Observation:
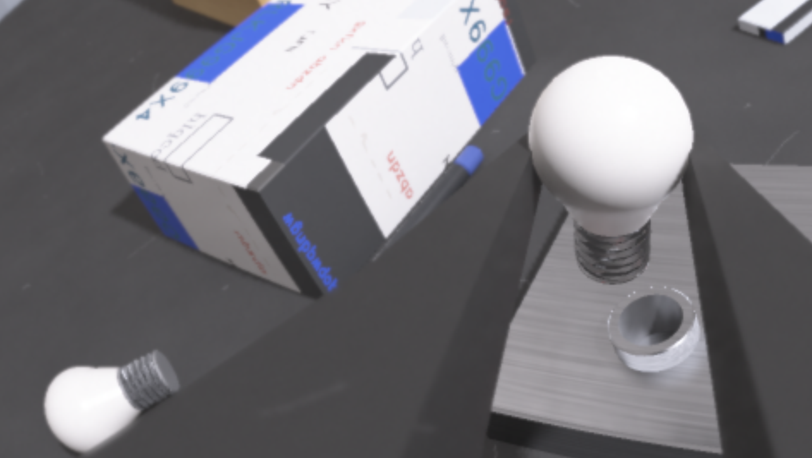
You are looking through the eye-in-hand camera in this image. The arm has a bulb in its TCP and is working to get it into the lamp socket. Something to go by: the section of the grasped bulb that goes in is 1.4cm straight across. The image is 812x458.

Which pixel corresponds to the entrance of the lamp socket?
(650, 319)
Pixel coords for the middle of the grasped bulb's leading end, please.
(612, 257)
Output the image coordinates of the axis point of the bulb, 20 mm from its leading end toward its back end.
(611, 182)
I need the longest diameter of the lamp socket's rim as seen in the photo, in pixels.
66
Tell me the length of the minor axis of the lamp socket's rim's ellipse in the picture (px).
49
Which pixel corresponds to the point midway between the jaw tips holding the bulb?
(611, 157)
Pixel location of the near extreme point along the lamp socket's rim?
(659, 343)
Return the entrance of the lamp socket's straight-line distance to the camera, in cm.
18.5 cm
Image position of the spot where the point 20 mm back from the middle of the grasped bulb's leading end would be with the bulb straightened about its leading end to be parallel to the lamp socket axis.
(584, 178)
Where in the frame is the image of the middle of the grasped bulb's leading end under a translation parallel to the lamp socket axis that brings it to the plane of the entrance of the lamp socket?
(649, 358)
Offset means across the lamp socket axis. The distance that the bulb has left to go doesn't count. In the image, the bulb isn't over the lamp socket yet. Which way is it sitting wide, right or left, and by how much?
Left, 3.0 mm
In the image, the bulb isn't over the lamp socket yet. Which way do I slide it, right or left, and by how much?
Right, 3.0 mm
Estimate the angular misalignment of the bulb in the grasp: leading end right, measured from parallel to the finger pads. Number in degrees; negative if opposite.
0.0
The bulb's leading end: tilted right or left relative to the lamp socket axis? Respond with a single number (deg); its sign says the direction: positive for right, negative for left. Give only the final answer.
-11.7
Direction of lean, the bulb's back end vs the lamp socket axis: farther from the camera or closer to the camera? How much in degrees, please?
7.2° closer
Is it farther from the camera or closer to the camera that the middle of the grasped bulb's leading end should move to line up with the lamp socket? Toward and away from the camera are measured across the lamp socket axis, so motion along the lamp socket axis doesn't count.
Farther
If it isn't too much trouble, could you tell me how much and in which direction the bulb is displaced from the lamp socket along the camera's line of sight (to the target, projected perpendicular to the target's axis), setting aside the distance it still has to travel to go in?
10.3 mm toward the camera
